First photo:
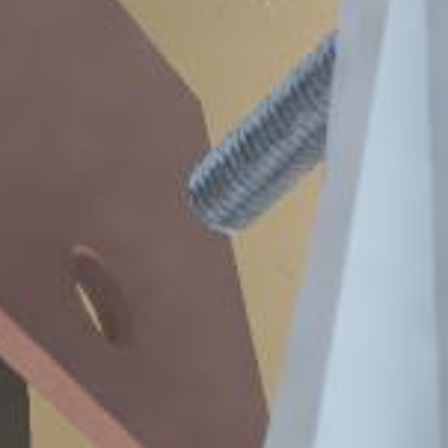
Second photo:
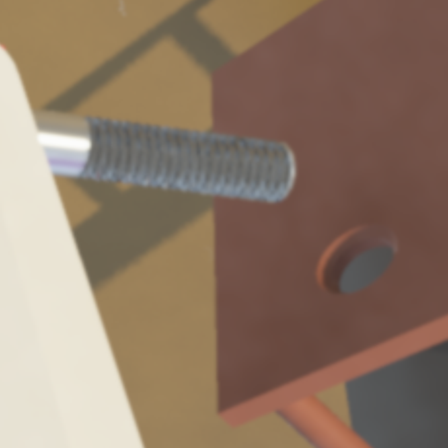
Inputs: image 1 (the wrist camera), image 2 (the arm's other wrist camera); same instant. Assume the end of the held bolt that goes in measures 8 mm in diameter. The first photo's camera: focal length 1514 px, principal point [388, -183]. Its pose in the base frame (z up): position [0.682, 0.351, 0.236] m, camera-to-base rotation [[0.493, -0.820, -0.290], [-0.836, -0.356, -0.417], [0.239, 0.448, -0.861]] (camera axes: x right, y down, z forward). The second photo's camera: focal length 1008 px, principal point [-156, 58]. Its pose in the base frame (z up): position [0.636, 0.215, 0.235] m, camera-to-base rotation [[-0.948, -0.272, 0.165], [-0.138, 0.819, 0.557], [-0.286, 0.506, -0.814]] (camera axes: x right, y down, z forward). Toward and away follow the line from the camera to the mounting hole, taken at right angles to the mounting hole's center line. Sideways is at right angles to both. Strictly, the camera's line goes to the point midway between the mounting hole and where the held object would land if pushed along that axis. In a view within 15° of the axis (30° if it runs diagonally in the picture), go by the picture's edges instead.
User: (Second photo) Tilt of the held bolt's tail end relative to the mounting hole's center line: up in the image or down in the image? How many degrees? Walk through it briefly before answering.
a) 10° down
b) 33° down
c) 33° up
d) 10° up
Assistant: Tip at [278, 172]
20 mm back along its center line: [128, 152]
If it were straight, that would be at [171, 67]
The difference has a component of 90.3 px down in the image
At about 8.18 px/mm, that's 90.3 / 8.18 = 11.0 mm
Its tail end leans asin(11.0 / 20) = 33° that way, so its tip points up in the image
So: b
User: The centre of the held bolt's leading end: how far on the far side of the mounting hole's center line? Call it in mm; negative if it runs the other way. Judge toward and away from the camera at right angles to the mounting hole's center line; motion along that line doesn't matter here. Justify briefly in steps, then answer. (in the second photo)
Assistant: The second photo: tip at [278, 172], mounting hole at [355, 258]
The first photo: tip at [220, 198], mounting hole at [104, 298]
Let g be the gap along the axis, d the offset away from the second photo's camera, and s the offset downward in the second photo
s ≈ -1.1 mm
In the second photo it looks 13.2 mm out along the axis: 0.82 g + 0.58 d = 13.2
In the first photo it looks -2.6 mm across the axis (down is positive): -0.89 d - 0.45 s = -2.6
Solving: g = 13.6 mm, d = 3.5 mm
So: 3.5
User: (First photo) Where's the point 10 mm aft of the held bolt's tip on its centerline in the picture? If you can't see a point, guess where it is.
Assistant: [275, 145]
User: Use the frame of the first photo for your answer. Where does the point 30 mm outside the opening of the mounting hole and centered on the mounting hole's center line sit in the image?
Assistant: [375, 140]
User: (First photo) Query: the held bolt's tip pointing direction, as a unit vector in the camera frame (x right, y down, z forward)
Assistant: [-0.57, 0.63, 0.52]
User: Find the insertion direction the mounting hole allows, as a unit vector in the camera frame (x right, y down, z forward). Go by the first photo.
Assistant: [-0.86, 0.51, 0.03]
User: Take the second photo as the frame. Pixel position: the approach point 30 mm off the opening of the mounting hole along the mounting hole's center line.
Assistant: [193, 102]
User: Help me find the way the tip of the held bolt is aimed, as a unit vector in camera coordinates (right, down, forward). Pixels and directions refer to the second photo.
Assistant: [0.98, 0.13, 0.11]
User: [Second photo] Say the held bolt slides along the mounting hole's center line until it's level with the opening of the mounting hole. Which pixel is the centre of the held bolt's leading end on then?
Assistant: [349, 241]
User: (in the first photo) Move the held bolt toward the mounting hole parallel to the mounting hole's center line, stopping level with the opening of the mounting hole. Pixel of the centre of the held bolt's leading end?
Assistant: [99, 269]
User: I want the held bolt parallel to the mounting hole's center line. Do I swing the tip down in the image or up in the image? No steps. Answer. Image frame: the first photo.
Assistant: Up
